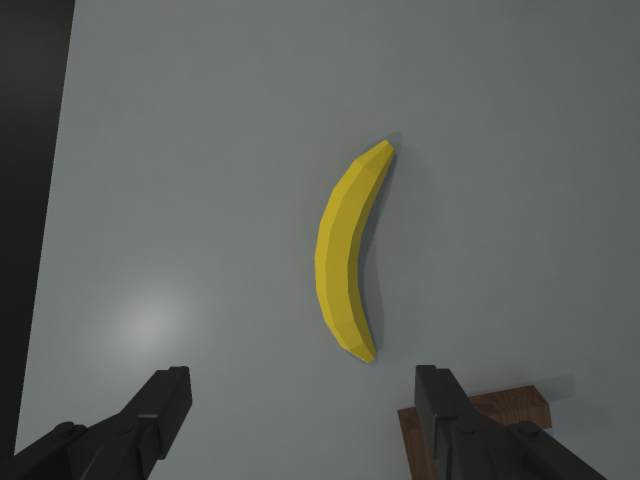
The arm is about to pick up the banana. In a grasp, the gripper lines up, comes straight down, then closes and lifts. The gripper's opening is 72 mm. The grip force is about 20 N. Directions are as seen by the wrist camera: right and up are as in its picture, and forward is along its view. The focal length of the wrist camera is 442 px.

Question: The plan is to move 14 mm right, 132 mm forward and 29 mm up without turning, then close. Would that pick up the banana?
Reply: No

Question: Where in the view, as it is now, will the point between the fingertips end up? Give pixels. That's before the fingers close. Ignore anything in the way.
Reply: [333, 268]

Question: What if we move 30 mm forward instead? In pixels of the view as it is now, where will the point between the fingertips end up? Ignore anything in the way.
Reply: [305, 359]

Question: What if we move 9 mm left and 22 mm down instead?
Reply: [275, 451]
